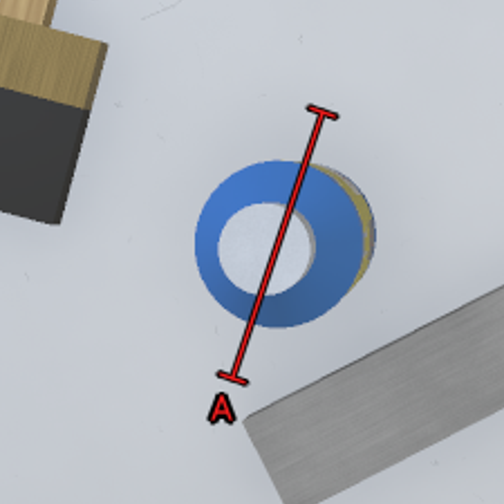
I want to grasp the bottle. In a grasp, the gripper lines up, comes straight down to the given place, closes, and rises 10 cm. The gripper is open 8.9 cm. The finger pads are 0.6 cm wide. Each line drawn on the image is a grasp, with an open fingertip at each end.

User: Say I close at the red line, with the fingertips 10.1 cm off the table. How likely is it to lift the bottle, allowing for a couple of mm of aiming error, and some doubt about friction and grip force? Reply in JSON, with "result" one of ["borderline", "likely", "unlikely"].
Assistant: {"result": "likely"}
